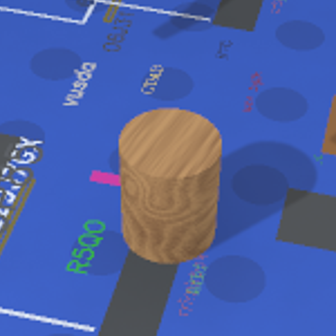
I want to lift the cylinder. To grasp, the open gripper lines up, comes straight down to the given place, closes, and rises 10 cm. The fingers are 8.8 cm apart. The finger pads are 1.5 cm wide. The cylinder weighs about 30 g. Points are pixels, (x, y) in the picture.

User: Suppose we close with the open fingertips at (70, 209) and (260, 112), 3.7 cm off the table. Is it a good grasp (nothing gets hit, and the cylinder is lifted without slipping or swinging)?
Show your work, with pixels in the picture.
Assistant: Way in: clear.
The fingers overlap it by 0.8 cm from their tips.
Width at the pads: 3.6 cm
Once gripped, the pads press on it head-on.
Weight: about 30 g
Center of mass: (169, 187), 0.0 cm horizontally from the middle of where it's gripped
The pads can hold that.
Answer: Yes
